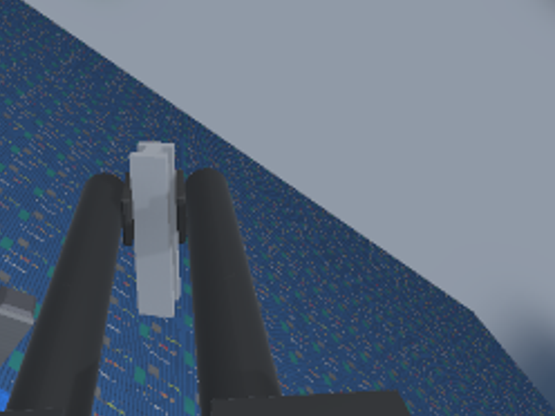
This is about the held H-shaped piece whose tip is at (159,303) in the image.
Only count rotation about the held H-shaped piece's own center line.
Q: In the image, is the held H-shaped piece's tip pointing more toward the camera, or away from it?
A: away
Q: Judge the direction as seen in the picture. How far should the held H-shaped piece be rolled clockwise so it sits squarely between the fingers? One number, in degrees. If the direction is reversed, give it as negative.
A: -14
